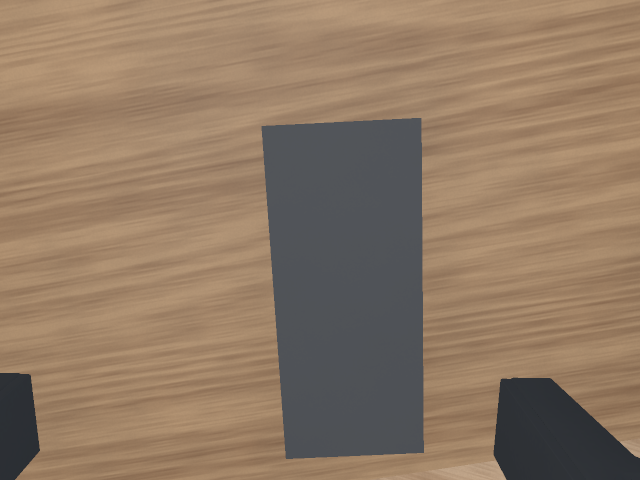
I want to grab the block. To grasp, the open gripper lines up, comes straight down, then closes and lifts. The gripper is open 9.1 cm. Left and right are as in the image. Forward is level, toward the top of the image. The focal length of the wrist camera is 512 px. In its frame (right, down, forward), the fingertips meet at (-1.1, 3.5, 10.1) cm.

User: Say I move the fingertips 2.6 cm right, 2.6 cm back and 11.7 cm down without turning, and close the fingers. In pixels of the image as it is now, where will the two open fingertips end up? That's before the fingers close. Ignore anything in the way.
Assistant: (251, 319) and (462, 321)

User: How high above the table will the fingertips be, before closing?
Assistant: 0.8 cm

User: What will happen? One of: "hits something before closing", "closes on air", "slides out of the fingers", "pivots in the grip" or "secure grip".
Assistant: secure grip

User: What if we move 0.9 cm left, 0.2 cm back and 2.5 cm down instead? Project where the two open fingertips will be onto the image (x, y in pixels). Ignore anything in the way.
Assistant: (57, 365) and (425, 368)

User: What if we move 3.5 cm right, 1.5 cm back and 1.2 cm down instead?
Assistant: (225, 444) and (626, 447)

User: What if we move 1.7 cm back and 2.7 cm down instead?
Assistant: (100, 413) and (456, 416)

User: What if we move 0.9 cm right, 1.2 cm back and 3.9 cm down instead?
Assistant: (149, 375) and (476, 378)

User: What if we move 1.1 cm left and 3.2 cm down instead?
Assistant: (63, 342) and (413, 345)
